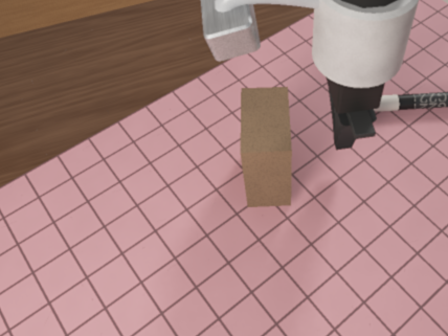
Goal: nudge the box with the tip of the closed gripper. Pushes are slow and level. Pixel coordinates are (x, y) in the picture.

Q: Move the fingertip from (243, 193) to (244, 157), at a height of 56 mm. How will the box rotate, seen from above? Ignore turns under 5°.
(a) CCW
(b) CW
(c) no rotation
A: b
